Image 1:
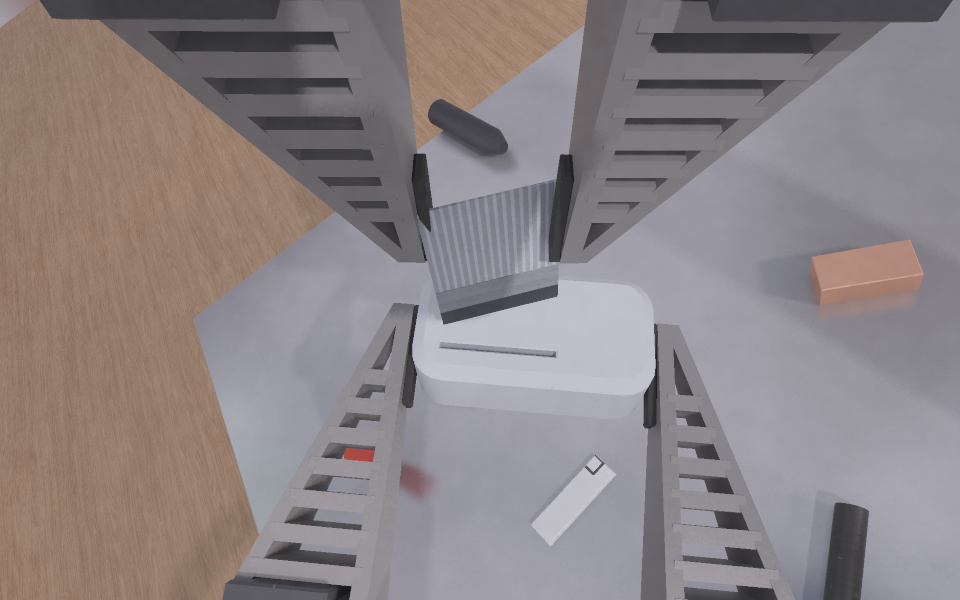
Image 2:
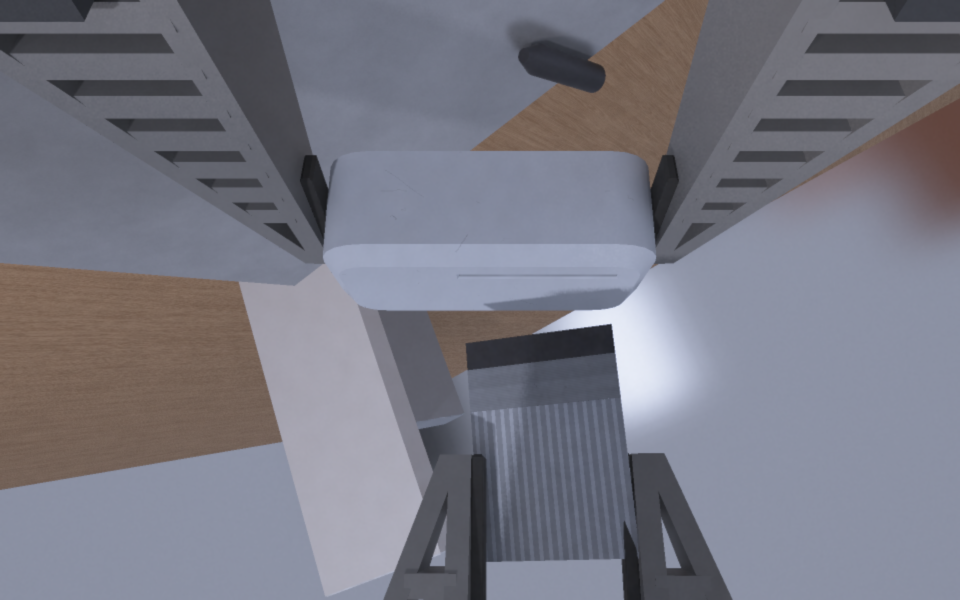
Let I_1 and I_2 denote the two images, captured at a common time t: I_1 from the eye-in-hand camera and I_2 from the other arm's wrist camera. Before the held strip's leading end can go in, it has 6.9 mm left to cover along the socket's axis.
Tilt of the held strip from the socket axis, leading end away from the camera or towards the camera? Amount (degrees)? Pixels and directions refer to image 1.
towards, 4 degrees
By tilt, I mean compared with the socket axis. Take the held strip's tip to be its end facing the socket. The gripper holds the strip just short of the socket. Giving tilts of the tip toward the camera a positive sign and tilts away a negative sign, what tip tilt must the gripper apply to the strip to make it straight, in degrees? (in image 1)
-4°
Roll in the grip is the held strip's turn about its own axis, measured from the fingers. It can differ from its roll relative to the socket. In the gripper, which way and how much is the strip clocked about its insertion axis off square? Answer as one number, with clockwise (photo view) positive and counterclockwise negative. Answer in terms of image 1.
-14°
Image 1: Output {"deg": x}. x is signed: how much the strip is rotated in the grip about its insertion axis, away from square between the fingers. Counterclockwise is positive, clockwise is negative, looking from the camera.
{"deg": 14}
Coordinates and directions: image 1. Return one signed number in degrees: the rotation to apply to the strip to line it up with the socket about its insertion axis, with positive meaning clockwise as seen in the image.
19
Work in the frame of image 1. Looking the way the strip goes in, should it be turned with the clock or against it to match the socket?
With it
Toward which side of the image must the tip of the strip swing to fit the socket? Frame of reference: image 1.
Left
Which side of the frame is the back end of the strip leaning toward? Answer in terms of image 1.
Left
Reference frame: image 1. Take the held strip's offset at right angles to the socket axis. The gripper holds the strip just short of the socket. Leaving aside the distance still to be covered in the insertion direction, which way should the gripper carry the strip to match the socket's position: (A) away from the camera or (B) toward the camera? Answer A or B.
B
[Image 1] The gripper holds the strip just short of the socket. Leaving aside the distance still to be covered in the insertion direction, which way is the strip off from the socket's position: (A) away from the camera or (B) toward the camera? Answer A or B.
A
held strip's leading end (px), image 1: [500, 309]
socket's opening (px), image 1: [497, 348]
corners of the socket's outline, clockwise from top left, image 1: [439, 341], [556, 350], [556, 356], [439, 347]
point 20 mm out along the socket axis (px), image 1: [498, 297]
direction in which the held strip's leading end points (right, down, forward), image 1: [0.07, 0.55, 0.83]
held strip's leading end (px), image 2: [536, 334]
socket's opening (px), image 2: [538, 276]
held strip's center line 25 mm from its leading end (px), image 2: [554, 519]
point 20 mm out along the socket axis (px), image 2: [541, 424]
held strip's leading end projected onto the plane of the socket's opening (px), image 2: [535, 288]
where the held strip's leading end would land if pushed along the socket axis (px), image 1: [500, 325]
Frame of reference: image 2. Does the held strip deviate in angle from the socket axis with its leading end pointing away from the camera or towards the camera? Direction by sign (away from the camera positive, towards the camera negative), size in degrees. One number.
-5
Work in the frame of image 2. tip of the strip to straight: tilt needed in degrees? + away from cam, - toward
+5°
